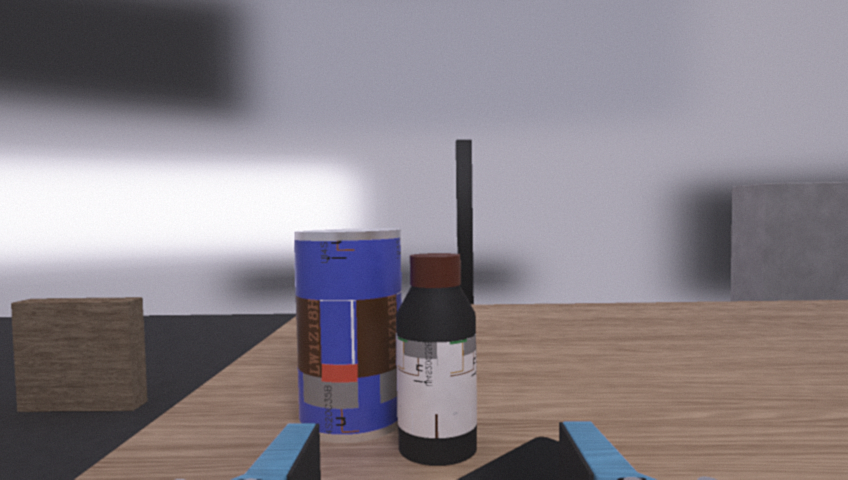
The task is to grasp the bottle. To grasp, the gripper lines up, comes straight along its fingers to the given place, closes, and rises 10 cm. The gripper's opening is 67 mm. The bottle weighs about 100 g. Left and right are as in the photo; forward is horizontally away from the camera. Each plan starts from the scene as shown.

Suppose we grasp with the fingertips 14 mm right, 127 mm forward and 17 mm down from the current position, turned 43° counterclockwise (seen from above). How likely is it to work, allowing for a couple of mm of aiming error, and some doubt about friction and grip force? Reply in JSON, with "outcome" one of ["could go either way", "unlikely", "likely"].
{"outcome": "unlikely"}

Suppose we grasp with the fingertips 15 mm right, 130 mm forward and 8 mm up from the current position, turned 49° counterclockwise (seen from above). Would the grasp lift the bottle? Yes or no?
No

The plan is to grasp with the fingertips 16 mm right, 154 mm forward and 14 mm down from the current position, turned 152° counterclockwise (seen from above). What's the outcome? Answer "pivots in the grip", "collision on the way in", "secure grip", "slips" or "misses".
collision on the way in

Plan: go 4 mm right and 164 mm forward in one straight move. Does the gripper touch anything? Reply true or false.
true

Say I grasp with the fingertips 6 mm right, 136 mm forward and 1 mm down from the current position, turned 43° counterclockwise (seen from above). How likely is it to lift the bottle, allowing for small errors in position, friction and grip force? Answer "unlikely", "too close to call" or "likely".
likely
